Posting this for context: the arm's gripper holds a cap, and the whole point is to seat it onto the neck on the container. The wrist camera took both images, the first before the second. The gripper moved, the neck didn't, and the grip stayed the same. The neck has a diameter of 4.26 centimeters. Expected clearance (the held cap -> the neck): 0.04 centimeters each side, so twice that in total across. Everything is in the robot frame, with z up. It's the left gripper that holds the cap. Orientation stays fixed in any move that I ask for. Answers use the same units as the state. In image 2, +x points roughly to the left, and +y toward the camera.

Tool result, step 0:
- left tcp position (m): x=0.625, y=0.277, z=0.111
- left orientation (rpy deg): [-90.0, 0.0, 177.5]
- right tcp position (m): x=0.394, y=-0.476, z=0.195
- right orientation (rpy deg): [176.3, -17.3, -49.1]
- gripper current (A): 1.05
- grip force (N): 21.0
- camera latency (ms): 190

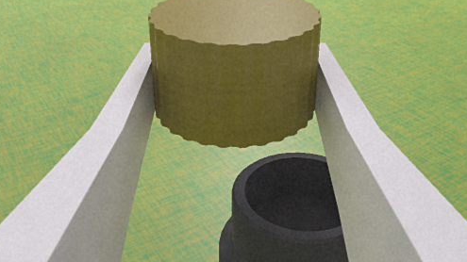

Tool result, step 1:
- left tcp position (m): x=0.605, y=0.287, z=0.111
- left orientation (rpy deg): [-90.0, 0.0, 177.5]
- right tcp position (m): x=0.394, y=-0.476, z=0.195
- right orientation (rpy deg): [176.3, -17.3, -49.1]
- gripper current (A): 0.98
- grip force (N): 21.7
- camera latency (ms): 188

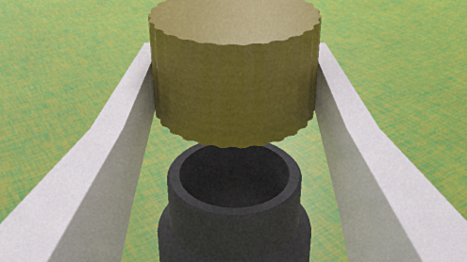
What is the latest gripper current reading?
0.98 A
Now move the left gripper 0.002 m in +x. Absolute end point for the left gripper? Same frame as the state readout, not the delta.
x=0.607, y=0.287, z=0.111
